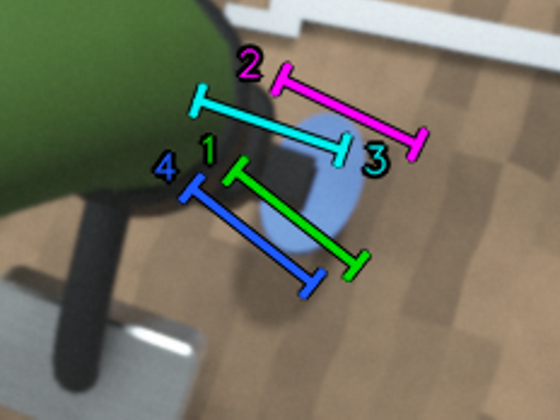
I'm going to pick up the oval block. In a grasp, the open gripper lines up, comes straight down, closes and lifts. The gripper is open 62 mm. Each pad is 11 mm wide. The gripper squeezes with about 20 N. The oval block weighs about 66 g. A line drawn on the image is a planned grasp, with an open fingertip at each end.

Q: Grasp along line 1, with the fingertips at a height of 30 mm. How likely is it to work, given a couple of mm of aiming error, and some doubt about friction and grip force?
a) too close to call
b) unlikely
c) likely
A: c
